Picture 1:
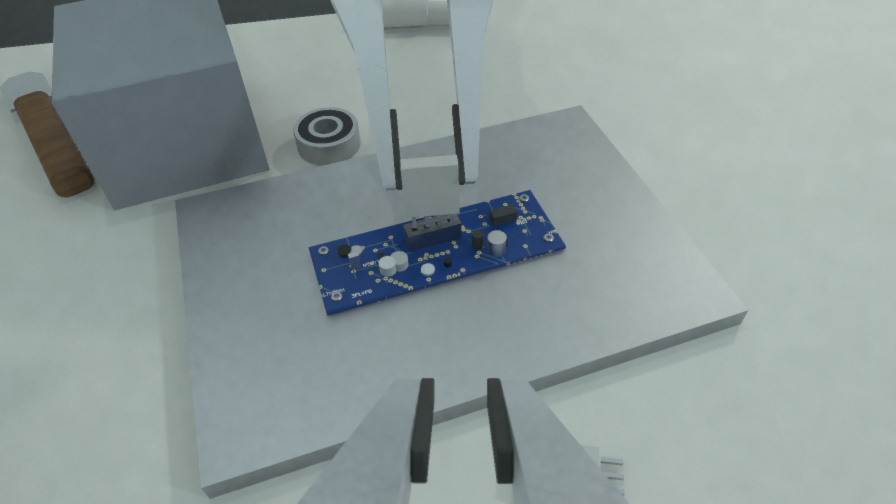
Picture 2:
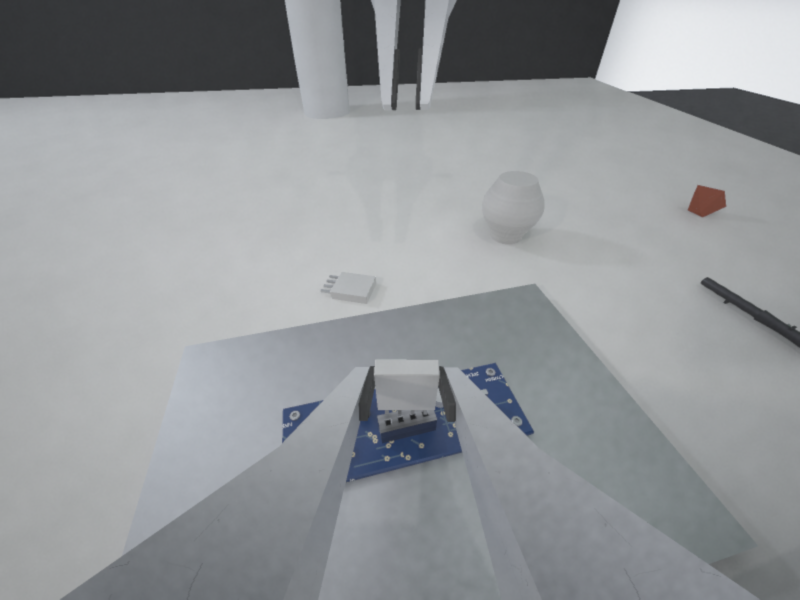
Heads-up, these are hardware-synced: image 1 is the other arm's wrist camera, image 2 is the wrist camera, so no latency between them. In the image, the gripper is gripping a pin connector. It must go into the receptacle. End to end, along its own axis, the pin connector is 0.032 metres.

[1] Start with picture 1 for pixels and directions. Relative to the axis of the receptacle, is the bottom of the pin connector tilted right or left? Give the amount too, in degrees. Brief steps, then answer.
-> Bottom at [433, 225]
30 mm back along its center line: [429, 166]
If it were straight, that would be at [430, 169]
The difference has a component of 1.1 px left
At about 2.68 px/mm, that's 1.1 / 2.68 = 0.4 mm
Its top leans asin(0.4 / 30) = 1° that way, so its bottom points right
=> 1° right

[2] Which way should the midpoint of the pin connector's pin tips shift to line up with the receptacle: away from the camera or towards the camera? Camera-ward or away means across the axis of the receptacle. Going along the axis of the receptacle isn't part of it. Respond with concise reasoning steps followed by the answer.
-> Picture 1: bottom at [433, 225], receptacle at [432, 224]
Picture 2: bottom at [406, 412], receptacle at [407, 417]
Let g be the gap along the axis, d the offset away from picture 1's camera, and s the offset to the right in picture 1
s ≈ 0.4 mm
In picture 1 it looks -0.5 mm out along the axis: 0.69 g + 0.72 d = -0.5
In picture 2 it looks 2.0 mm out along the axis: 0.47 g - 0.88 d + 0.03 s = 2.0
Solving: g = 1.0 mm, d = -1.7 mm
=> away

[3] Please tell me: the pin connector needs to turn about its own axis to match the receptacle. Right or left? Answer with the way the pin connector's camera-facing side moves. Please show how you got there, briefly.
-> Across its bottom, its midline runs from [412, 227] to [453, 223]
Matched to the receptacle, that would run from [413, 230] to [452, 220]
So it's rolled about 14° left
=> right

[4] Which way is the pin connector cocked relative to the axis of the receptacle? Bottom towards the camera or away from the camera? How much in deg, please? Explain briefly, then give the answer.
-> If it were straight, the pin connector would be seen about 44° from end-on
It's seen about 47° from end-on
Its top leans 47 - 44 = 3° away from the camera, so its bottom points towards the camera
=> 3° towards

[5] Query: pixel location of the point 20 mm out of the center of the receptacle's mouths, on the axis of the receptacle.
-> [430, 188]

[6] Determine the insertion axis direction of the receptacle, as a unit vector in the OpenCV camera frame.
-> [0.02, 0.66, 0.75]

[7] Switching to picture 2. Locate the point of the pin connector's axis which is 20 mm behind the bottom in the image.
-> [406, 386]

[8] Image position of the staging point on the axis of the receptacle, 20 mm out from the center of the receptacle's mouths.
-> [406, 389]

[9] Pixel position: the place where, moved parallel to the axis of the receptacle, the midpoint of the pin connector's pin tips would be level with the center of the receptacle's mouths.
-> [406, 413]

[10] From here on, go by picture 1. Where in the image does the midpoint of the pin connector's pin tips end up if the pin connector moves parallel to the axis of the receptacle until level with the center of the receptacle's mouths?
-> [433, 227]
